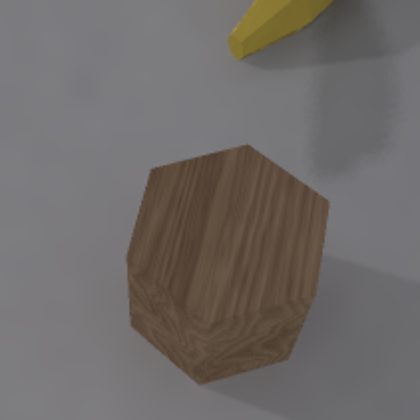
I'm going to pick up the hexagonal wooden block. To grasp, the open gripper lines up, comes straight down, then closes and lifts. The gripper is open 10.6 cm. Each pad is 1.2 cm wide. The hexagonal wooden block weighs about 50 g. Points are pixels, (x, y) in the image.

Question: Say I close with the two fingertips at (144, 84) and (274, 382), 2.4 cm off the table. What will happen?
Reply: It's held firmly, and lifts cleanly.
